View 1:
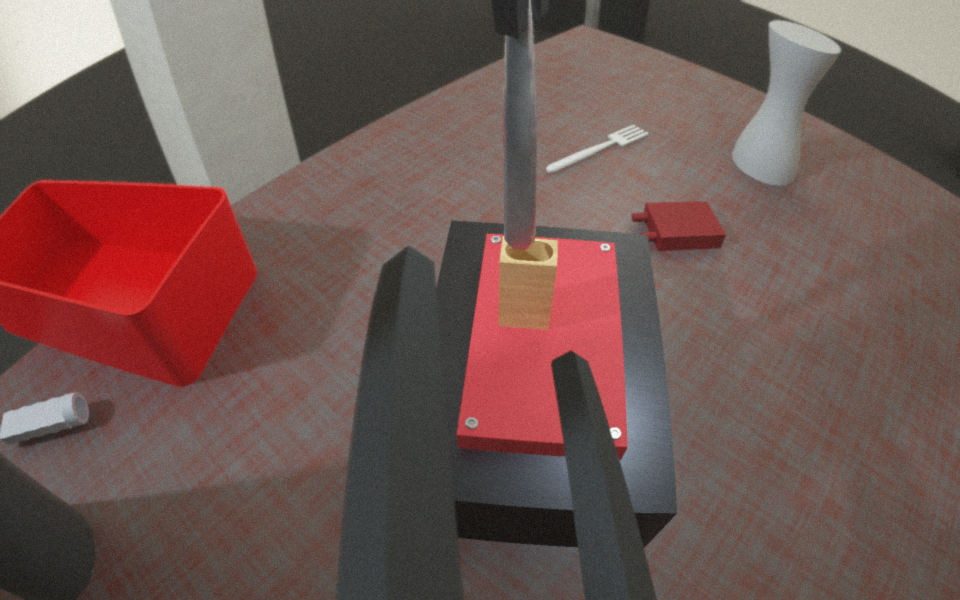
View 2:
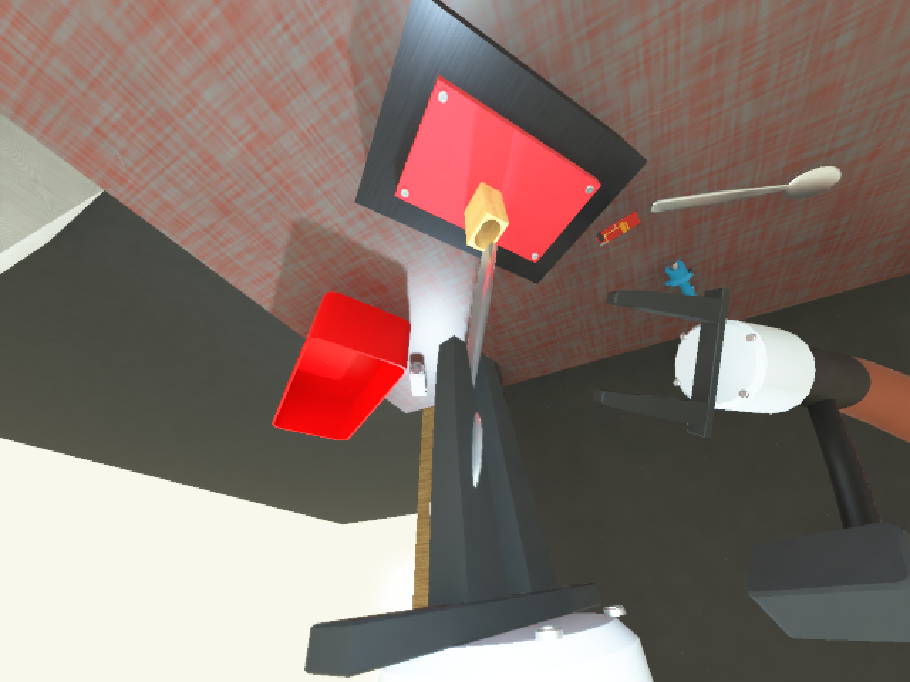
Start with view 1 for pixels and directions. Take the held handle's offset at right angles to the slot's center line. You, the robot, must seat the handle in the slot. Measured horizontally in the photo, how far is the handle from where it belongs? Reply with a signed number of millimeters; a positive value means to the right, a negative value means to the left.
-4 mm
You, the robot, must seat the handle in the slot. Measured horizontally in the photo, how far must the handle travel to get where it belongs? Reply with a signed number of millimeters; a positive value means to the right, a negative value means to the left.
+4 mm
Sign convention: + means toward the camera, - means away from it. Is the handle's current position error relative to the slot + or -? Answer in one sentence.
The error is +.
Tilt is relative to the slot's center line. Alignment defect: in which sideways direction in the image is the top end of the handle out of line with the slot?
Left
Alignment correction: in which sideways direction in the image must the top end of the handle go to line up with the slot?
Right
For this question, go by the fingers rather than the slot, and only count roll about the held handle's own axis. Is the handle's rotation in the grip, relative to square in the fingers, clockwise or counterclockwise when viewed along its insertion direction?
Counterclockwise
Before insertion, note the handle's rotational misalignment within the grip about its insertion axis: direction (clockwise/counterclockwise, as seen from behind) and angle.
Counterclockwise, 18°
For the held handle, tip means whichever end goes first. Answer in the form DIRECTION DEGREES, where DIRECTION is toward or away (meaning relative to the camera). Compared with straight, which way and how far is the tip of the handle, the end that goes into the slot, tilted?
toward 10
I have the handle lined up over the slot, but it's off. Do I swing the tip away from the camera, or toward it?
Away from the camera.
